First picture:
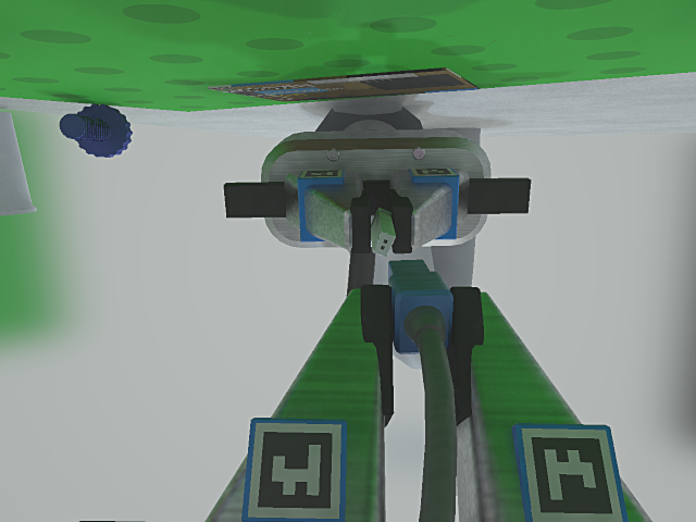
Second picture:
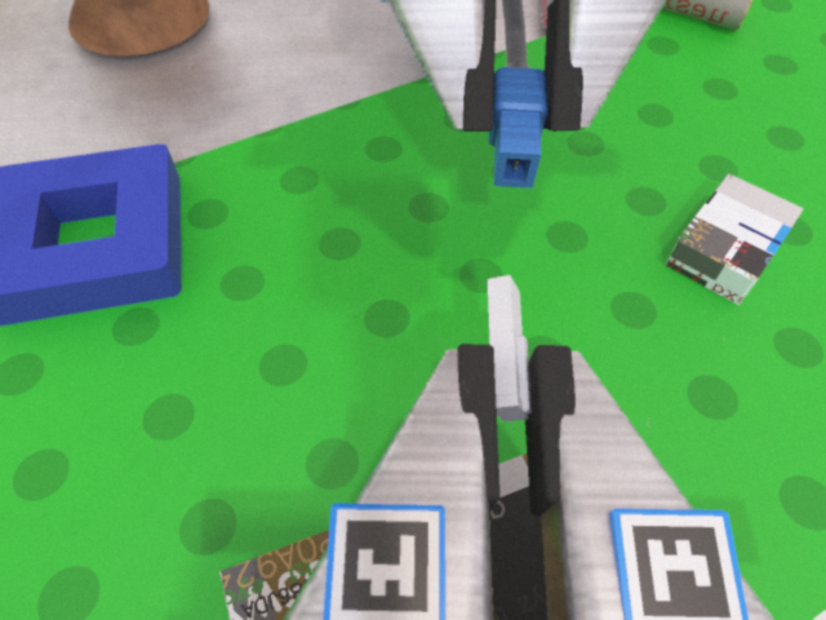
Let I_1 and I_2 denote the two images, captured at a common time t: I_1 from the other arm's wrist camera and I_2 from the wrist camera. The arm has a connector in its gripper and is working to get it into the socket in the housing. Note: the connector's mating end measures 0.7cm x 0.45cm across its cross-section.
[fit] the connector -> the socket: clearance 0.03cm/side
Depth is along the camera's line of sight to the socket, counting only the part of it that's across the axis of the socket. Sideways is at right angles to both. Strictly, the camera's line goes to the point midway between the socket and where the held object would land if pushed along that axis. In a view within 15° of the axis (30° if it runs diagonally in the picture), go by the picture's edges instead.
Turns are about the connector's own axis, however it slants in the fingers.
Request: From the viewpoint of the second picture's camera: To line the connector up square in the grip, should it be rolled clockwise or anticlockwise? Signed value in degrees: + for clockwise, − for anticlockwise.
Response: 23.2
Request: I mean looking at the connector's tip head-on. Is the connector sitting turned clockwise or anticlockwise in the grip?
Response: clockwise
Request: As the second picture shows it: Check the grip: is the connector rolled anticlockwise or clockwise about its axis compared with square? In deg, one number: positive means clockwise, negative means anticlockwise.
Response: -23.2
